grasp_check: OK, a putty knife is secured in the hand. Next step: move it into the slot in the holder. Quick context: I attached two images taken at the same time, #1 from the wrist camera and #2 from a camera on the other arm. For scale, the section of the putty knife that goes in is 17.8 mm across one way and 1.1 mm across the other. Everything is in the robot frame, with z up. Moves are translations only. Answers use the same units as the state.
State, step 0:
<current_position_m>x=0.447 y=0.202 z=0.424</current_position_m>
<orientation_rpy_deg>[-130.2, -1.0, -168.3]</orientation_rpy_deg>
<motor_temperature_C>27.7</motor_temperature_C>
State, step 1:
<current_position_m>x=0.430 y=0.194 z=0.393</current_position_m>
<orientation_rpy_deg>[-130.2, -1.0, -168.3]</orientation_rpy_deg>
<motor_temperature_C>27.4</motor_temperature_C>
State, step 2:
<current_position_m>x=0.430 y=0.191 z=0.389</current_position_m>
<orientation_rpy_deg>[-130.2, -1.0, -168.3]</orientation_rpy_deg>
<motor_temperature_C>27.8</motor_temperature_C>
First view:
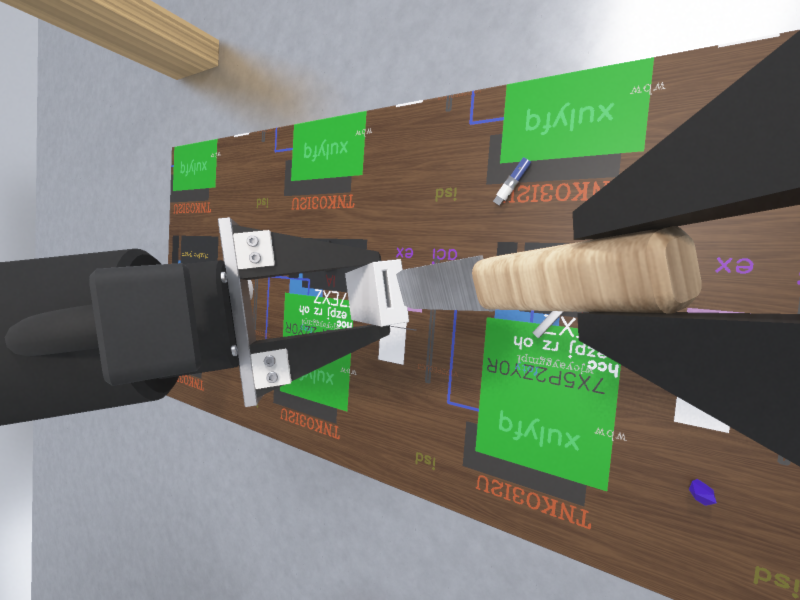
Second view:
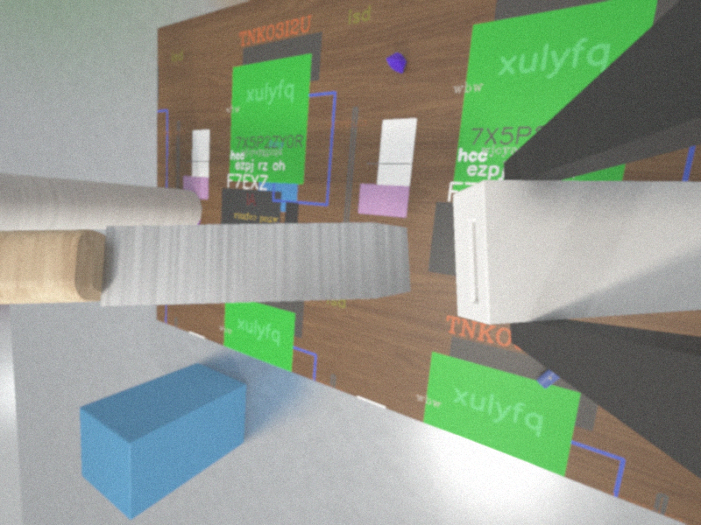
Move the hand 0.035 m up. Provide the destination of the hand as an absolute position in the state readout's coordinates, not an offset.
x=0.430 y=0.191 z=0.424
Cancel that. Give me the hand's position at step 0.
x=0.447 y=0.202 z=0.424
